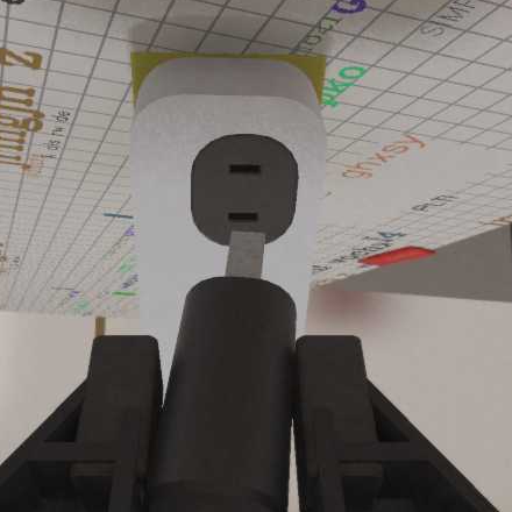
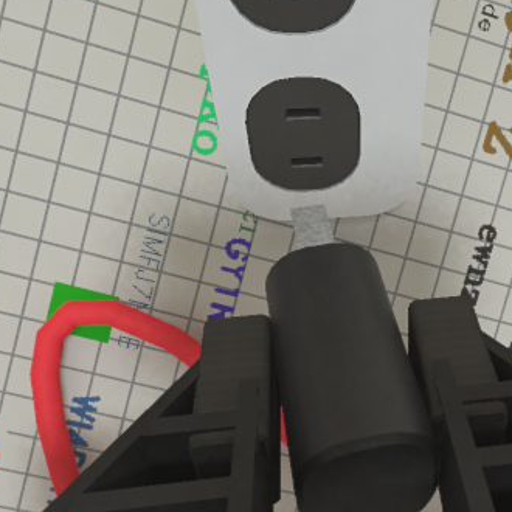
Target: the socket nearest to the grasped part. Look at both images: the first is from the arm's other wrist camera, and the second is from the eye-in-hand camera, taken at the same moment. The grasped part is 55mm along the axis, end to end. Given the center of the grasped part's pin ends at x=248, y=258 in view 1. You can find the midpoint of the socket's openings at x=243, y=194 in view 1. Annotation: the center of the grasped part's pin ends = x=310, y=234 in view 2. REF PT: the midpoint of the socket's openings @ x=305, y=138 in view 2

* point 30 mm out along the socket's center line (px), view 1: x=247, y=276
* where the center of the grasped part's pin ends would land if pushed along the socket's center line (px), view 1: x=244, y=185
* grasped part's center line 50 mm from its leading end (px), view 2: x=362, y=460

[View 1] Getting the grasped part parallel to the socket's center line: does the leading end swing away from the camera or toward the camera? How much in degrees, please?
away, 5 degrees

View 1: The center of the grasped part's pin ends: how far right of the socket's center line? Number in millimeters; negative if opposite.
+0.3

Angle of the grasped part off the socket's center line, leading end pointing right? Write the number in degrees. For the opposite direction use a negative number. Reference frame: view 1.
+7

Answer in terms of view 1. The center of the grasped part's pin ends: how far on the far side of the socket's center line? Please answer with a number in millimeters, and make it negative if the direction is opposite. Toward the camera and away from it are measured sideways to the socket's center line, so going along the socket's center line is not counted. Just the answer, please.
-2.2
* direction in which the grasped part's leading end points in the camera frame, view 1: [0.11, -0.68, 0.72]
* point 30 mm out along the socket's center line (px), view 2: x=310, y=236
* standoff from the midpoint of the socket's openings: 27.3 mm
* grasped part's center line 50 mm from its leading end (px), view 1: x=218, y=497
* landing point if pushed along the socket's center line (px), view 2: x=305, y=147
